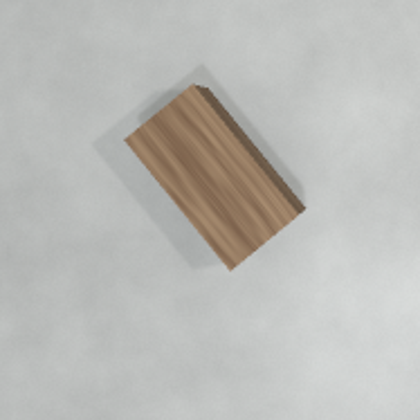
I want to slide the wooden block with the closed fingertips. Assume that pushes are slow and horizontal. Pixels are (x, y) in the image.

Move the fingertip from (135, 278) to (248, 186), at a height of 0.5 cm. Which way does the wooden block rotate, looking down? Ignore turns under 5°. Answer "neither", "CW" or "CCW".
CCW
